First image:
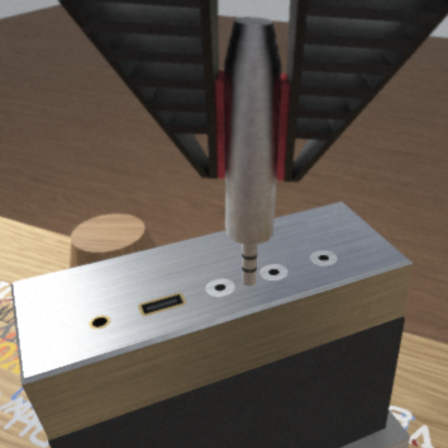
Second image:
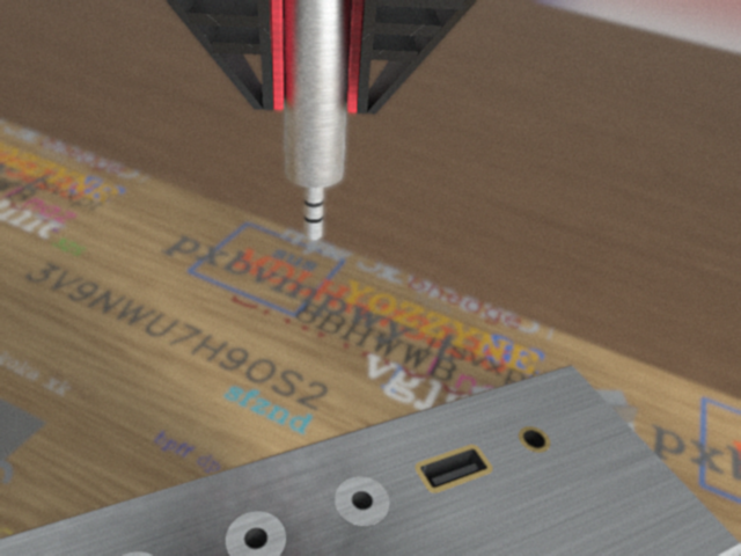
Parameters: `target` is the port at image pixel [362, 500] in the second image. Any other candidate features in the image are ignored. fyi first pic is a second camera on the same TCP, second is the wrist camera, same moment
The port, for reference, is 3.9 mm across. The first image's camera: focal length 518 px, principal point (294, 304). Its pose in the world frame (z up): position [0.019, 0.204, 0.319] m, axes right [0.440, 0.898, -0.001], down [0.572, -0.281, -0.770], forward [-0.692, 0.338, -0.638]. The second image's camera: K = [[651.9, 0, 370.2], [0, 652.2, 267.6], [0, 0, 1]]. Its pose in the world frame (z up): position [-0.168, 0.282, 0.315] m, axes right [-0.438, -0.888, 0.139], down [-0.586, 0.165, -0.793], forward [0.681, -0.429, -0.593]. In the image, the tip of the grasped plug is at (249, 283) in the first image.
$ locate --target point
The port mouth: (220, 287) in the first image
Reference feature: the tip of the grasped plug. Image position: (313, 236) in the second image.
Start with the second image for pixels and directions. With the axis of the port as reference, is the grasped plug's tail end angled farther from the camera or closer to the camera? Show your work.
If it were straight, the grasped plug would be seen about 56° from end-on
It's seen about 54° from end-on
Its tail end leans 56 - 54 = 2° closer to the camera, so its leading end points farther from the camera
Answer: closer
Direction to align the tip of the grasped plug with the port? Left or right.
right
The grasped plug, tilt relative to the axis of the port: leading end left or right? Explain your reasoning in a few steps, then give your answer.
Leading end at (313, 236)
30 mm back along its center line: (315, 86)
If it were straight, that would be at (329, 86)
The difference has a component of 12.6 px left
At about 6.14 px/mm, that's 12.6 / 6.14 = 2.1 mm
Its tail end leans asin(2.1 / 30) = 4° that way, so its leading end points right
Answer: right
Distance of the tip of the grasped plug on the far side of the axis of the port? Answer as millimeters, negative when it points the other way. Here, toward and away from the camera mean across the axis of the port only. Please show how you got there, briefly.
The second image: leading end at (313, 236), port at (362, 500)
The first image: leading end at (249, 283), port at (220, 287)
Let g be the gap along the axis, d the offset away from the second image's camera, and s the offset to the right in the second image
s ≈ -16.2 mm
In the second image it looks 44.1 mm out along the axis: 0.56 g + 0.82 d + 0.1 s = 44.1
In the first image it looks 0.3 mm out along the axis: 0.8 g - 0.59 d + 0.15 s = 0.3
Solving: g = 29.6 mm, d = 35.5 mm
Answer: +35.5
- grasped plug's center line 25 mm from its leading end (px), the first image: (250, 186)
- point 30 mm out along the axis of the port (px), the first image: (210, 206)
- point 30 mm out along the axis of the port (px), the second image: (388, 382)
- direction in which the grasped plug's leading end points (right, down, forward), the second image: [-0.07, 0.78, 0.62]
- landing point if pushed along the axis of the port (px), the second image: (301, 347)
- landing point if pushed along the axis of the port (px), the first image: (255, 369)
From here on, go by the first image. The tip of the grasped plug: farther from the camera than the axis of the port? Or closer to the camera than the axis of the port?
closer
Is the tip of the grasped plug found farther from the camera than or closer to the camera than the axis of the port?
closer
